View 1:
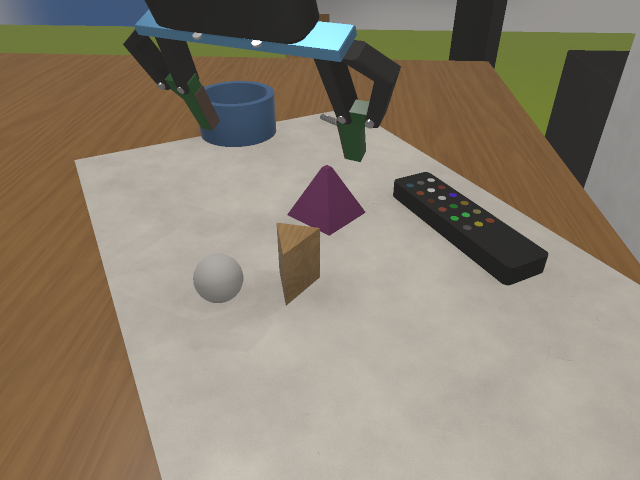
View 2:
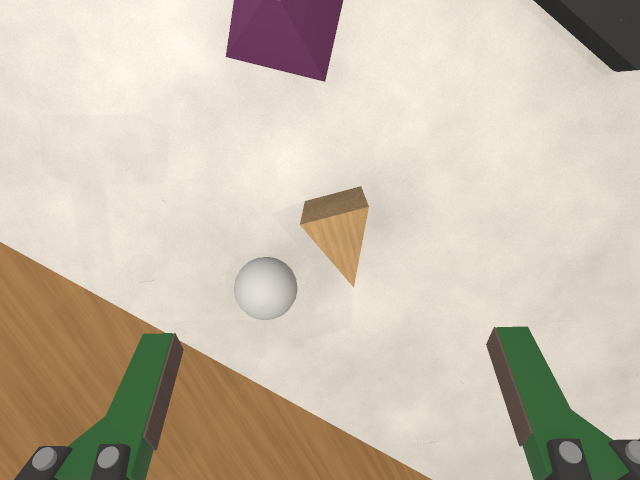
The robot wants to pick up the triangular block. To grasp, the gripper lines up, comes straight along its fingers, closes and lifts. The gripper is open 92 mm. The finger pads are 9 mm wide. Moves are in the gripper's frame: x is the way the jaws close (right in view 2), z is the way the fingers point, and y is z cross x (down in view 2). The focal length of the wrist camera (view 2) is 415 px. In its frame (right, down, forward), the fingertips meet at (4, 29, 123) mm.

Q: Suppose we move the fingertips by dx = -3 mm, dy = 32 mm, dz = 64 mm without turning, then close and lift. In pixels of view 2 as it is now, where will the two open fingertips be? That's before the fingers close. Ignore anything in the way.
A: (226, 258) and (425, 253)

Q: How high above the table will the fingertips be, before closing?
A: 45 mm

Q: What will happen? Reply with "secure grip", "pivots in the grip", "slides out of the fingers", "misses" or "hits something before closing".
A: slides out of the fingers

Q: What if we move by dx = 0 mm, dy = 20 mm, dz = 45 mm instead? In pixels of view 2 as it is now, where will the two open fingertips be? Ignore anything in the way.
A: (219, 273) and (444, 268)

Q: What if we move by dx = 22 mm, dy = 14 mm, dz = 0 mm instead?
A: (260, 364) and (549, 359)

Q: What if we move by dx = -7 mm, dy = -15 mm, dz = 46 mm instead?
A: (182, 205) and (442, 198)

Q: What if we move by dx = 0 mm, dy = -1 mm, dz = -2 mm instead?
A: (177, 347) and (492, 341)
